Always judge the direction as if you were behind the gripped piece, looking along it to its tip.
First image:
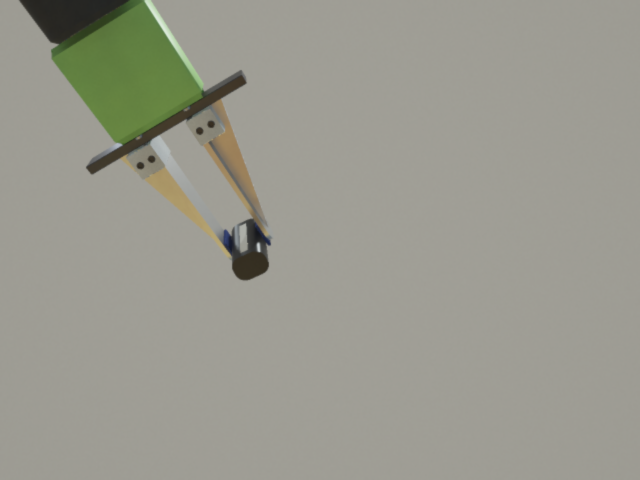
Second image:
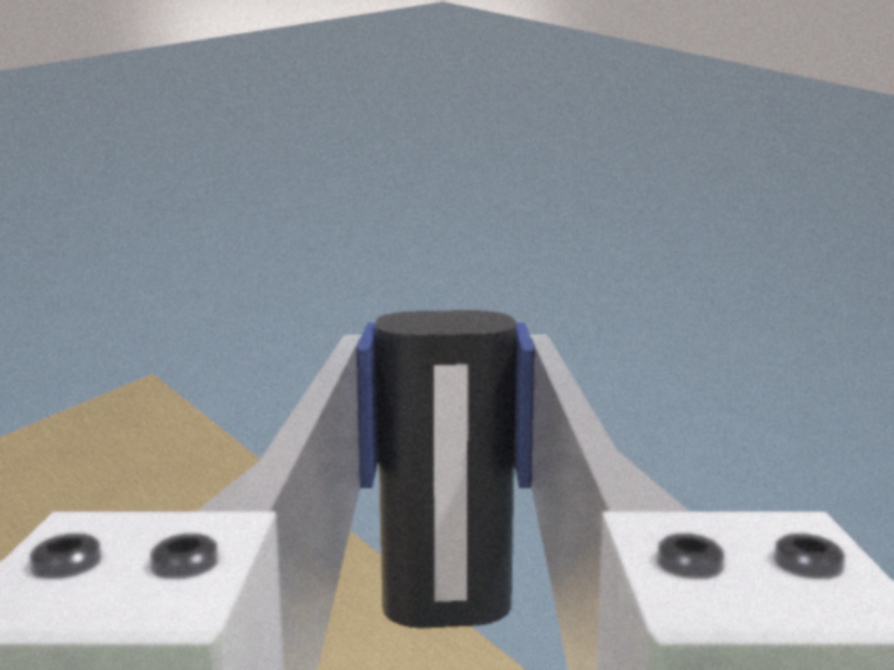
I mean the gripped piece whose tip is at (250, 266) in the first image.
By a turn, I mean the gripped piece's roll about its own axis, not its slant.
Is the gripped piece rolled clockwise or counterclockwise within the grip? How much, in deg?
Counterclockwise, 5°
